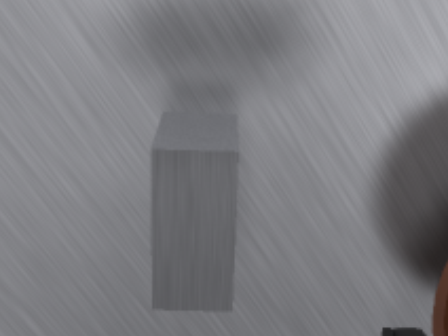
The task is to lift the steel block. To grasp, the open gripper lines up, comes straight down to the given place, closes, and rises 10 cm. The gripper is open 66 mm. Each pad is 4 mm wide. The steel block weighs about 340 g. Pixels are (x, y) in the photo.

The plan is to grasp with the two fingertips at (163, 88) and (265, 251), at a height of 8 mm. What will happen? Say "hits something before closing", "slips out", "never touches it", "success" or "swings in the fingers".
slips out
